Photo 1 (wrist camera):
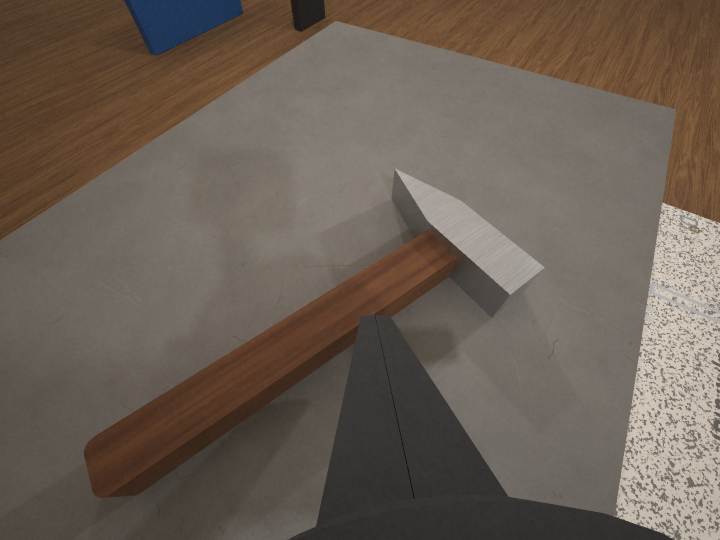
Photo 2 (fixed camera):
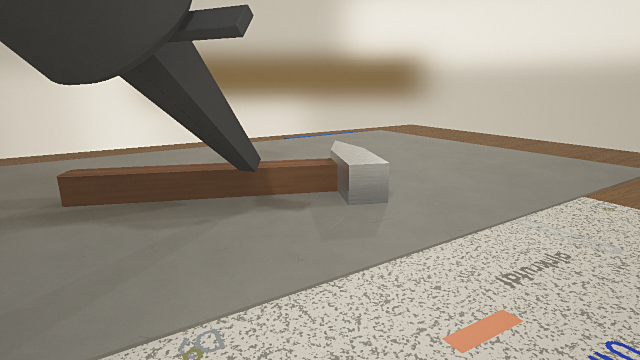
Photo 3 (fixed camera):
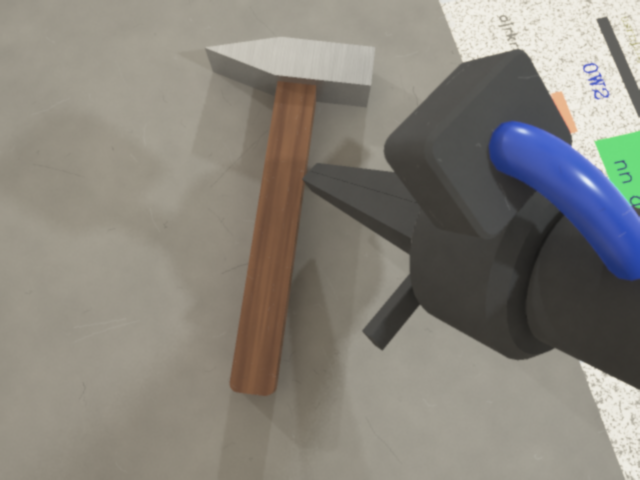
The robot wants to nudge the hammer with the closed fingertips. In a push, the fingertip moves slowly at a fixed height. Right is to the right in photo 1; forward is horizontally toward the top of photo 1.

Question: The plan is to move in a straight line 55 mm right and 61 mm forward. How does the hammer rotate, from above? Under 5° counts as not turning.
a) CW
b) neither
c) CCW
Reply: b
